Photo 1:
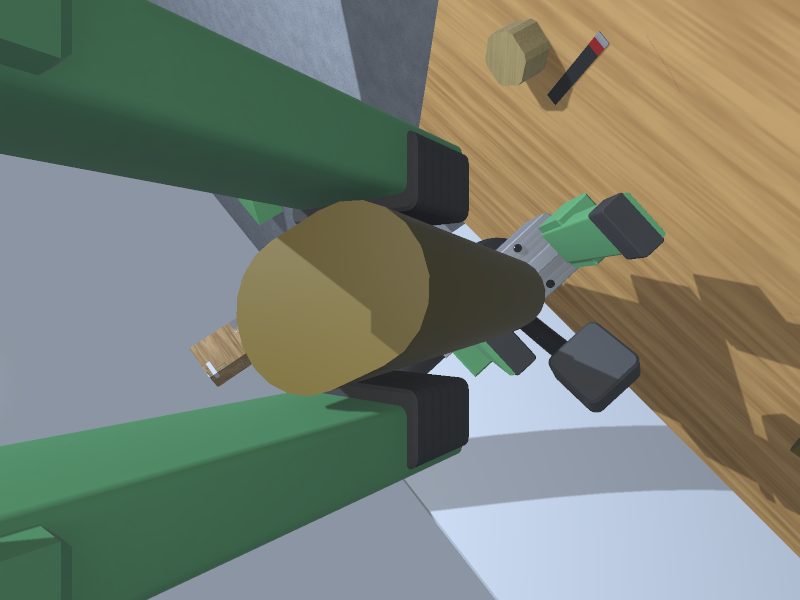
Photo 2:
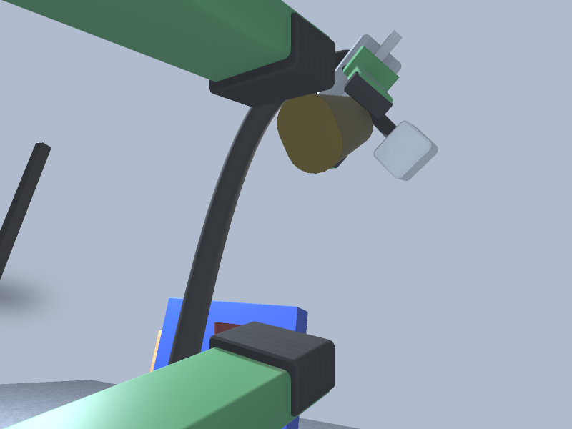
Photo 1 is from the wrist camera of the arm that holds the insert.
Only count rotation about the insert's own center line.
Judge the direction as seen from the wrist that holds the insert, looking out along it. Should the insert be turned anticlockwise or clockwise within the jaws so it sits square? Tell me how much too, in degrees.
Clockwise, 25°
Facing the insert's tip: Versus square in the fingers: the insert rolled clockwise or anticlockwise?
Clockwise
